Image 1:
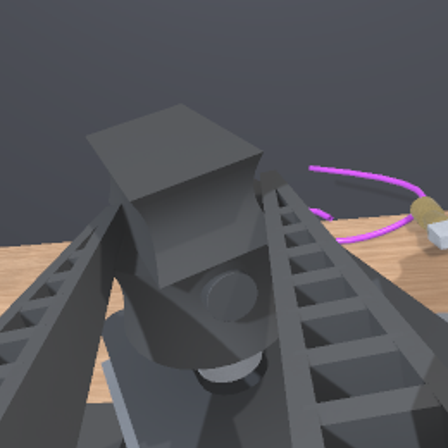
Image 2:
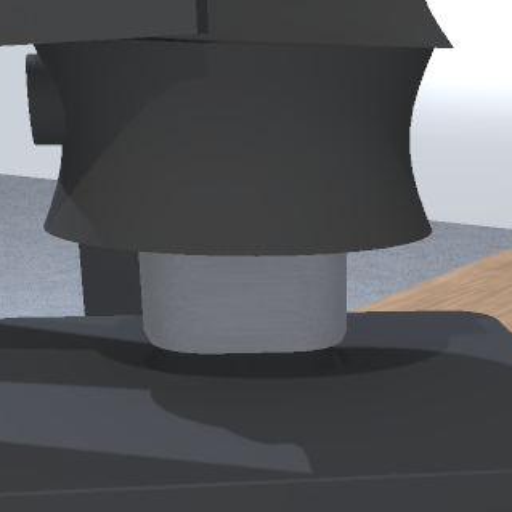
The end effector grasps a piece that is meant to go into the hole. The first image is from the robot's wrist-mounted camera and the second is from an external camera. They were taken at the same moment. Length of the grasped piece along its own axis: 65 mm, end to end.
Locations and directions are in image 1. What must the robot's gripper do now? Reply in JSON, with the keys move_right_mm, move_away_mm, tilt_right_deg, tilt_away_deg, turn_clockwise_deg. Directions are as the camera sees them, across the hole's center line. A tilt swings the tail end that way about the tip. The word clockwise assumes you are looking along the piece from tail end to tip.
{"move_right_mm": 0.0, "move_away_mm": -0.2, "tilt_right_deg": 0, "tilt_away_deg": 0, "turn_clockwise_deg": 0}
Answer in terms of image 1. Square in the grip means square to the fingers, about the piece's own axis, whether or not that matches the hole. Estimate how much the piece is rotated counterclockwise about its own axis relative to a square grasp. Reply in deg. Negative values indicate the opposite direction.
22
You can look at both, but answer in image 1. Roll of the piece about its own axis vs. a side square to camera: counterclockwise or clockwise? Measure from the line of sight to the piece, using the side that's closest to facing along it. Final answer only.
Counterclockwise
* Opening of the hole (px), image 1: (225, 356)
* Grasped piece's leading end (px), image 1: (222, 348)
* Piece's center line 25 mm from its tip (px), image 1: (201, 277)
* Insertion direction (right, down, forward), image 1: [0.23, 0.87, 0.43]
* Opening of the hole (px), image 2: (246, 357)
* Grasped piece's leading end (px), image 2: (247, 338)
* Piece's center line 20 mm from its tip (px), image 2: (242, 208)
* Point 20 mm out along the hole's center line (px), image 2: (242, 229)
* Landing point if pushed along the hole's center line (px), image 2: (248, 357)
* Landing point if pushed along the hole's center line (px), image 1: (224, 356)
